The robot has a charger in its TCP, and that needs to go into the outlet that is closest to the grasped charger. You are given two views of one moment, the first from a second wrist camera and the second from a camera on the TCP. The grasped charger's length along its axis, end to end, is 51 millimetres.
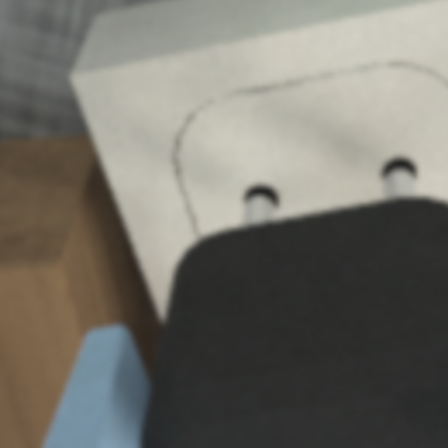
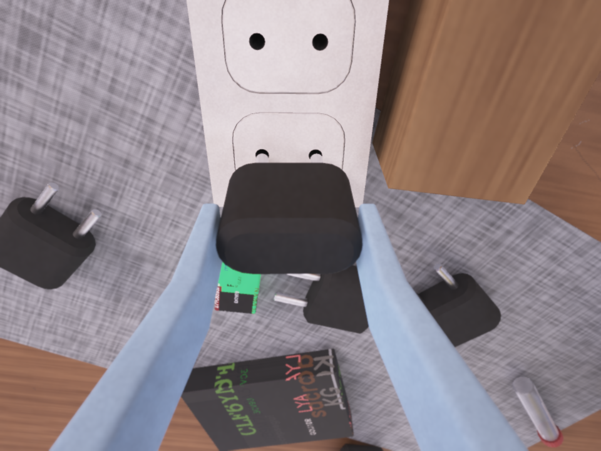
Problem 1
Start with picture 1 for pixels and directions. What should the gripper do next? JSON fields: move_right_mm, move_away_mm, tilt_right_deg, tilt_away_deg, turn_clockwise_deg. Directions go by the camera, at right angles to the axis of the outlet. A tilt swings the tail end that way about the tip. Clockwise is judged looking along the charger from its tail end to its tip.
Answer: {"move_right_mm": 0.2, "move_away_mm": 0.0, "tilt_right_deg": 0, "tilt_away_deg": 0, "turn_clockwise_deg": 0}
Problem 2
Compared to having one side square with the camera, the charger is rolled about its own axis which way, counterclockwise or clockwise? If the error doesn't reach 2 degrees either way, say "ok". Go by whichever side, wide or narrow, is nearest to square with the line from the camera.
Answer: Counterclockwise
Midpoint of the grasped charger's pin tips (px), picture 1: [328, 196]
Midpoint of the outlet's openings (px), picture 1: [330, 186]
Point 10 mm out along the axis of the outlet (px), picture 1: [331, 225]
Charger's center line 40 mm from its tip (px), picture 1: [329, 385]
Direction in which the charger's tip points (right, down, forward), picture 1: [-0.01, -0.60, 0.80]
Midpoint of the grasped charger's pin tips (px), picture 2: [289, 158]
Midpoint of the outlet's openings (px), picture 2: [288, 155]
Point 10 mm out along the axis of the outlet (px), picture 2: [288, 169]
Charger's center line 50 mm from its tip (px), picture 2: [289, 251]
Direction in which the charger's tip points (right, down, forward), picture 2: [-0.01, -0.60, 0.80]
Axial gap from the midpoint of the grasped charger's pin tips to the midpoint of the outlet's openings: 2.5 mm
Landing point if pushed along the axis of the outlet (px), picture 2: [289, 155]
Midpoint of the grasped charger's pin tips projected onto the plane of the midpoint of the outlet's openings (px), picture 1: [328, 187]
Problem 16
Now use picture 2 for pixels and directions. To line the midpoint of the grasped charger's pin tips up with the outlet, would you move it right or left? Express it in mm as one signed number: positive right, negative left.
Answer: -0.2
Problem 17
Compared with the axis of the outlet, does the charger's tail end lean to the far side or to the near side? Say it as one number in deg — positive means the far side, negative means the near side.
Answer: 0
